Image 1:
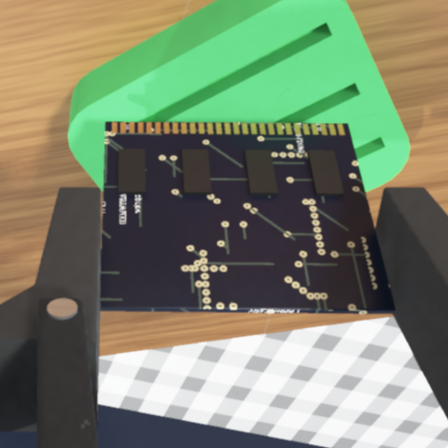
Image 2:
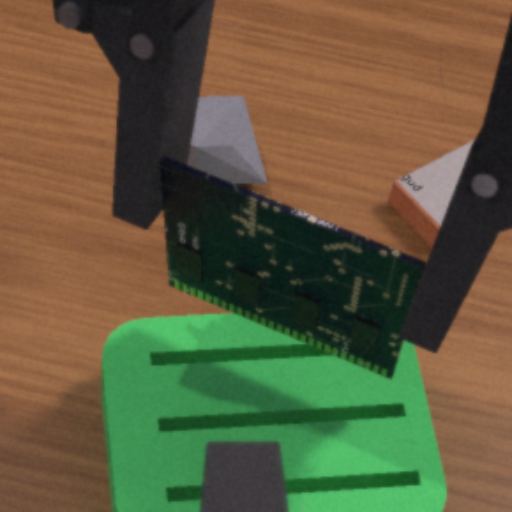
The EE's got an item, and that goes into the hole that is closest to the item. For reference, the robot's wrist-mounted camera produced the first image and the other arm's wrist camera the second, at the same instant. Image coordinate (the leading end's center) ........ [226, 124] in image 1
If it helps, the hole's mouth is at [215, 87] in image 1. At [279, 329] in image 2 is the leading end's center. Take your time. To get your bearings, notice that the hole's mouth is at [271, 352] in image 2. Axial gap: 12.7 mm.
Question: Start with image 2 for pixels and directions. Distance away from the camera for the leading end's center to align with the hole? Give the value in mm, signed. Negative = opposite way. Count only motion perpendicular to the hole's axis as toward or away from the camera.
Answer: 2.5
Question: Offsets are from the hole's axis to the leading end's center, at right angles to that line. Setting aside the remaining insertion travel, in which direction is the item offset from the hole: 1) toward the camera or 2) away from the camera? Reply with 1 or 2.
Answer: 1
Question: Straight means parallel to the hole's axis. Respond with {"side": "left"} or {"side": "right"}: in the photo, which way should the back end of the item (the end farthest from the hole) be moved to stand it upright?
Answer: {"side": "right"}
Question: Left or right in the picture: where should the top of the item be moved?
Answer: Right
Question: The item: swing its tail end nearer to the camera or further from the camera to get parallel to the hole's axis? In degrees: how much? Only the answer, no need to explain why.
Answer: 10 degrees further
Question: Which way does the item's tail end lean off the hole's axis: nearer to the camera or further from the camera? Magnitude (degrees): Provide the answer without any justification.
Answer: 10 degrees nearer
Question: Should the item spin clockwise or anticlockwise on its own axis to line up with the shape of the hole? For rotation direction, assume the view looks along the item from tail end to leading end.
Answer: anticlockwise
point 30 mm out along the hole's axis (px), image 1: [229, 160]
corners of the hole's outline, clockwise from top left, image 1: [110, 135], [326, 22], [332, 35], [118, 145]
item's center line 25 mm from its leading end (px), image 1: [235, 206]
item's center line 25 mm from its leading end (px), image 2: [284, 276]
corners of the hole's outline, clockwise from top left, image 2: [149, 352], [389, 339], [392, 352], [151, 365]
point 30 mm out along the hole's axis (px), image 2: [288, 273]
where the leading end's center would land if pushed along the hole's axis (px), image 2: [273, 361]
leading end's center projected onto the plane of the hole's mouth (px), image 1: [220, 95]
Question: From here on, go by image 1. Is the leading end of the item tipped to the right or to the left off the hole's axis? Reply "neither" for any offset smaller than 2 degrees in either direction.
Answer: right
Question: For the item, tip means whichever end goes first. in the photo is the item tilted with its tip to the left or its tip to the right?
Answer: right
